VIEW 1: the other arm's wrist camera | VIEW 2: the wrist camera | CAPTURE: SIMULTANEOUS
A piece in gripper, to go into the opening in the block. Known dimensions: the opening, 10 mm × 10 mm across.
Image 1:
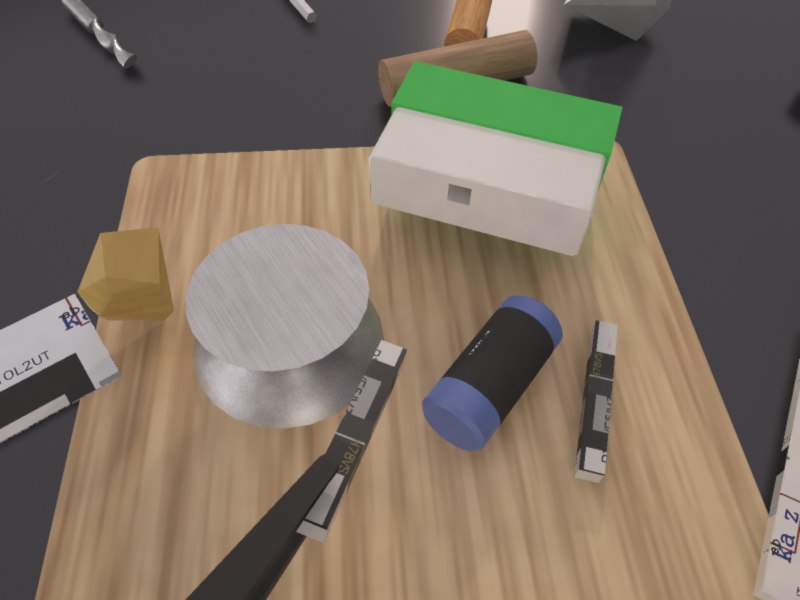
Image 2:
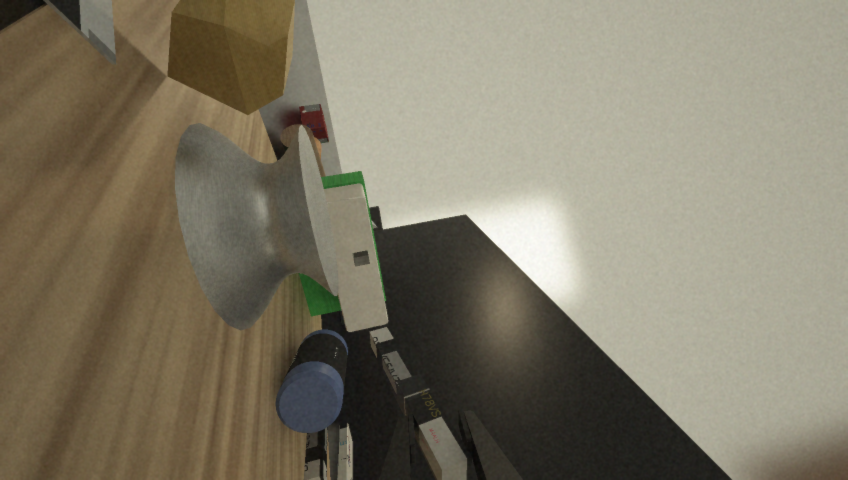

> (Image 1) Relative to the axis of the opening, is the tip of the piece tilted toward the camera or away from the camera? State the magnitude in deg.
12 degrees away

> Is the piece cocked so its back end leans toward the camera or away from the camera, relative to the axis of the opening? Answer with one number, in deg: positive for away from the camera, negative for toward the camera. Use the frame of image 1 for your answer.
-12

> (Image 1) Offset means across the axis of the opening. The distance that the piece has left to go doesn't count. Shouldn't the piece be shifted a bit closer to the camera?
No

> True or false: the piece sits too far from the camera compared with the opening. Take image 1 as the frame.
False
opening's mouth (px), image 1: (459,194)
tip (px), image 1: (392,353)
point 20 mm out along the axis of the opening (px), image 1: (445,227)
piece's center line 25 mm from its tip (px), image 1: (367,406)
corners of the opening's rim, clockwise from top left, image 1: (448,183), (471,189), (469,205), (447,200)
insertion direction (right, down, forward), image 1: [0.33, -0.77, 0.55]
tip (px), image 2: (380,337)
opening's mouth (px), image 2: (361,258)
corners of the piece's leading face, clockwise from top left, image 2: (369,331), (390,326), (391,343), (371,349)
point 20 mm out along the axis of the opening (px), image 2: (362,272)
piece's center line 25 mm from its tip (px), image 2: (400,373)
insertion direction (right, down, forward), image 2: [-0.21, -0.37, 0.90]
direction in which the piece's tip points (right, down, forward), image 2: [-0.41, -0.33, 0.85]
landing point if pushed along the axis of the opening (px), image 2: (367,257)
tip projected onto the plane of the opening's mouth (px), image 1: (460,187)
